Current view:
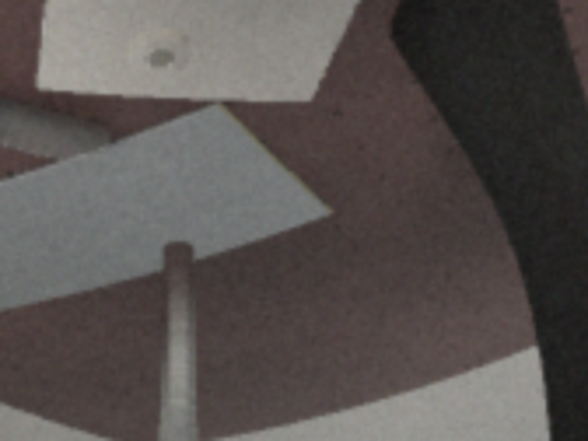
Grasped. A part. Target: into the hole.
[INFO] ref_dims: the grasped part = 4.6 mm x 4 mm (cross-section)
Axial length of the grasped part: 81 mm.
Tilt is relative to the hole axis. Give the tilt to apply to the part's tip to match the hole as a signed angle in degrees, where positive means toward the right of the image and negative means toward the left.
-5°
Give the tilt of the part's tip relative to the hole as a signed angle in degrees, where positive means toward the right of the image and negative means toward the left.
+5°
